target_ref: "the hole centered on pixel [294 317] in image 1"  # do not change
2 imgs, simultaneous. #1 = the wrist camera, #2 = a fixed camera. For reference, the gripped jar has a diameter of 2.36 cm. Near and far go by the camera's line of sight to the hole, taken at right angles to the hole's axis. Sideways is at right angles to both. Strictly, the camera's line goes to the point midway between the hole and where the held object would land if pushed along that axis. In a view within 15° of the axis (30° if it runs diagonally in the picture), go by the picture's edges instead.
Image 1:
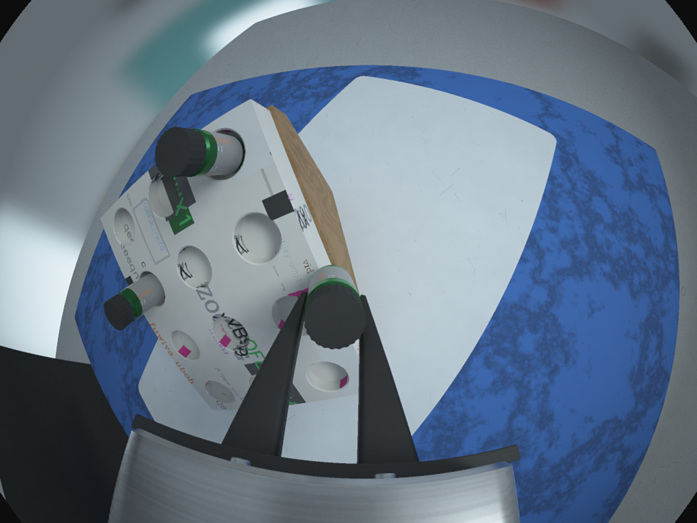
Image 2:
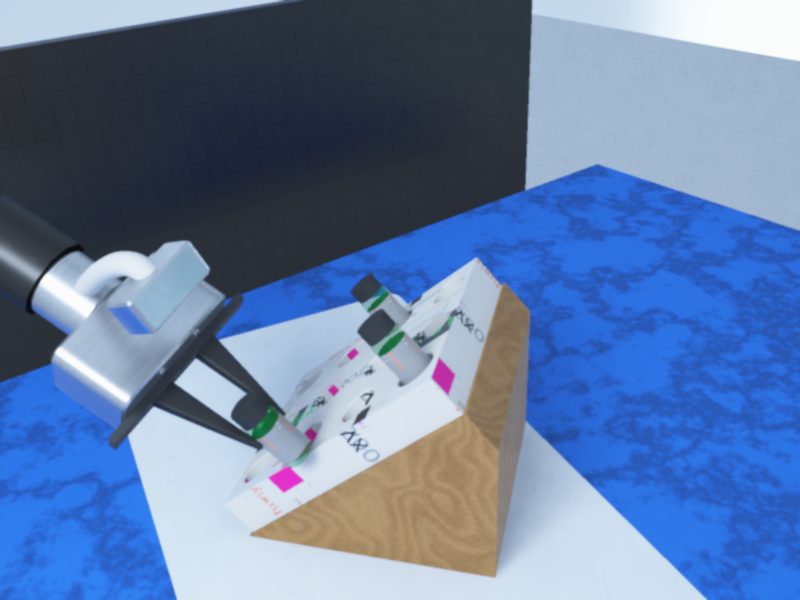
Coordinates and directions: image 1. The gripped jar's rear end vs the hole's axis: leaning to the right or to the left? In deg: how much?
4 degrees right
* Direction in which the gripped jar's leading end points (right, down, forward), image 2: [0.61, 0.66, 0.44]
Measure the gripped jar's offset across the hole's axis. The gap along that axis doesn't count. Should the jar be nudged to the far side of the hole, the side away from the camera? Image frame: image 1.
Yes
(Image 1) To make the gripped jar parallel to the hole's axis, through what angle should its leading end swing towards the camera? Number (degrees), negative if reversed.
+13
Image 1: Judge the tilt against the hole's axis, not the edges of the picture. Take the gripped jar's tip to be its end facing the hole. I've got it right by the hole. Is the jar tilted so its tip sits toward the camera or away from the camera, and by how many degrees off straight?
Tip away from the camera, 13°
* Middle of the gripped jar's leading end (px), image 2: [300, 454]
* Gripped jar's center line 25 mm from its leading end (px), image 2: [274, 433]
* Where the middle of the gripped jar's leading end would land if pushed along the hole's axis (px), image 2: [303, 458]
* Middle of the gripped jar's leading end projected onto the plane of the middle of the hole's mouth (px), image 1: [332, 282]
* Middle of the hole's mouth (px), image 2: [305, 437]
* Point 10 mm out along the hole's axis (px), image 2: [296, 427]
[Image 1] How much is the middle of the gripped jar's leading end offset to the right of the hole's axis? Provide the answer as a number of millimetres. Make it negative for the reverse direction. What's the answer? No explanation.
+13.4
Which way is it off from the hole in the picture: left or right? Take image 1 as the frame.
Right
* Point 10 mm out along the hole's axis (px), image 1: [289, 326]
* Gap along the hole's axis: 3.7 mm
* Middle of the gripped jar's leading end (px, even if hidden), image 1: [331, 284]
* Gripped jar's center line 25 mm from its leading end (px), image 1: [332, 297]
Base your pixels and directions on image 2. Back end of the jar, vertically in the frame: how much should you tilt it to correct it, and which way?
3°, up
